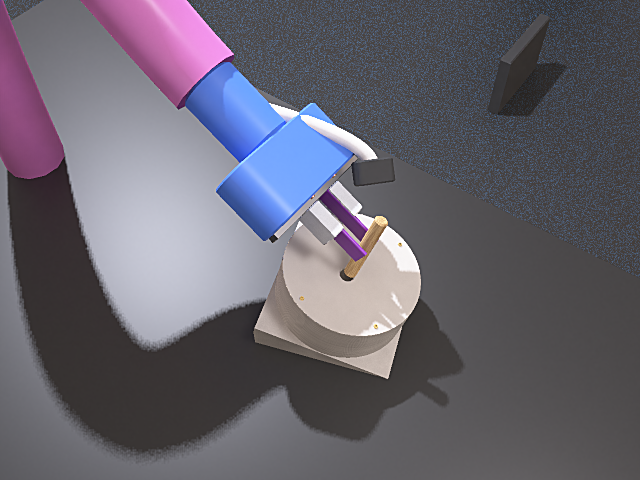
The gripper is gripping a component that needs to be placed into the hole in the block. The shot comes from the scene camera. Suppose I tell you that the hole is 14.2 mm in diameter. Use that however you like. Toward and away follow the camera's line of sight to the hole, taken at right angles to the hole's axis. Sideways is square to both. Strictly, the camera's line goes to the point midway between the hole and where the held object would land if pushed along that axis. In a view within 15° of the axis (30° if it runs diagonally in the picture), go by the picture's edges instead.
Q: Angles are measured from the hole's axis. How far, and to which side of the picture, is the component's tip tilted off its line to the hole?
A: 4° to the left

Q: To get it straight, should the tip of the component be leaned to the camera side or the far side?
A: Lean it 13° to the far side.

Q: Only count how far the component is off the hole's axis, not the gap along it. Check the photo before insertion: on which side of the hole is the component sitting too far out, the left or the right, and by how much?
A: The right, 1.7 mm

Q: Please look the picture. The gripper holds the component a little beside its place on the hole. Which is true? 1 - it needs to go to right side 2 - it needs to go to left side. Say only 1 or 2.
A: 2

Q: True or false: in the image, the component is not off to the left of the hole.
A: True
